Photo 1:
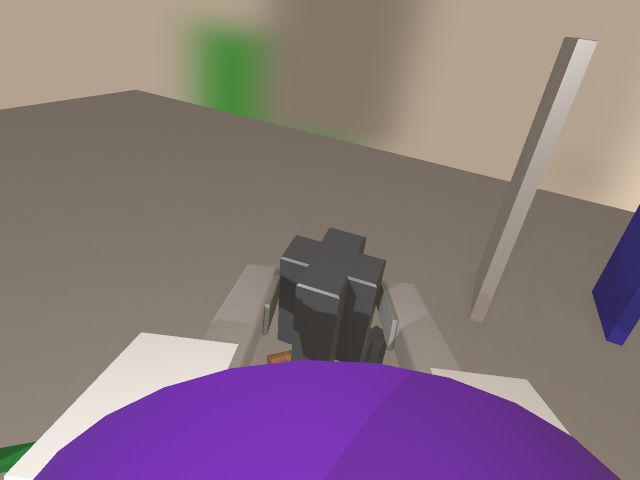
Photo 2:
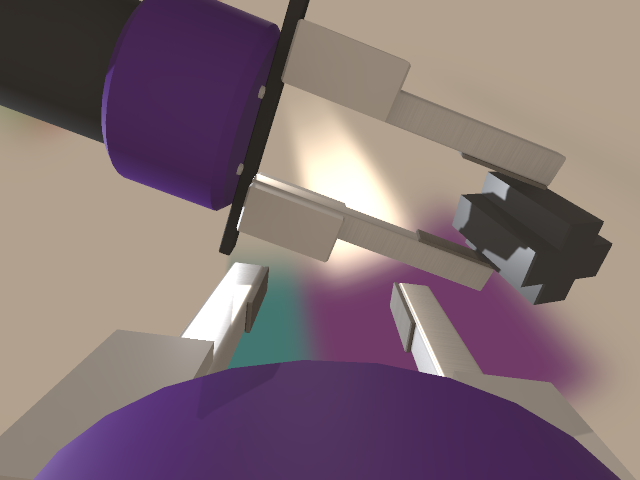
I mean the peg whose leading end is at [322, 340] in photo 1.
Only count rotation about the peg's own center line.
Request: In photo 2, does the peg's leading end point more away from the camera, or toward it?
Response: Toward
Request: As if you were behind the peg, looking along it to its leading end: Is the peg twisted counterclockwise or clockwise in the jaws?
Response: Clockwise
